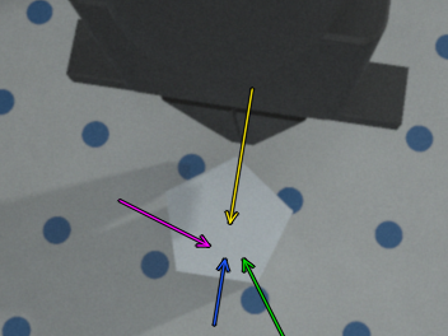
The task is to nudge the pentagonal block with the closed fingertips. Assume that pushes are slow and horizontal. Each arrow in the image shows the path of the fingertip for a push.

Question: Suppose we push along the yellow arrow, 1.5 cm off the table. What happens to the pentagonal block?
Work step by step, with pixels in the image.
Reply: The push goes from (252, 88) to (230, 222).
In the image, it goes mostly down.
The center of mass is at (228, 227).
The push's line passes through the center of mass.
Pushing down, through the center of mass, slides it with almost no turn.
Answer: It slides along with almost no turn.
